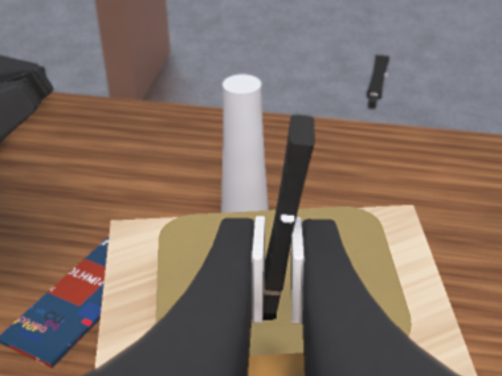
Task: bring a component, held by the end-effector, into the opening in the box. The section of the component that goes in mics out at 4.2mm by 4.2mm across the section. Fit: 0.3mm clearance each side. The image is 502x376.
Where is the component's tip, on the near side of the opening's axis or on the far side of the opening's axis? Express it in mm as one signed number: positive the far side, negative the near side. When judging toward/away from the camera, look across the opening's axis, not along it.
-6

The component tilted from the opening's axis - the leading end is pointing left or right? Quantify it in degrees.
7° left

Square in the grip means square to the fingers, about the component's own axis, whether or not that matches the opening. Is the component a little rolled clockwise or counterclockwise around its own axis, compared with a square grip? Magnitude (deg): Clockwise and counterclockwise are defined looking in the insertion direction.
0°

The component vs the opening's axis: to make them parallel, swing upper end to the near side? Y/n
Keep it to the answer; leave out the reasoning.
no

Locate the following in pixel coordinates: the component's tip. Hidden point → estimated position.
[267, 305]

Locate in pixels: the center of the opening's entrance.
[265, 312]

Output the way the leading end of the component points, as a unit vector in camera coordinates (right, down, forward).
[-0.11, 0.65, 0.76]

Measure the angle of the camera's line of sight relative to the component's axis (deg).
38

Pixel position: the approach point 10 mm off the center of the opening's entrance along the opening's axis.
[265, 280]

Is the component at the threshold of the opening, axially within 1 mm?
no

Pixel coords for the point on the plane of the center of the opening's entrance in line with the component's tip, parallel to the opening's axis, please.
[267, 330]

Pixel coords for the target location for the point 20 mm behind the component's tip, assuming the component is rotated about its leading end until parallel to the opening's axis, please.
[267, 234]

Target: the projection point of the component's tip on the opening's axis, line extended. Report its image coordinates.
[265, 287]
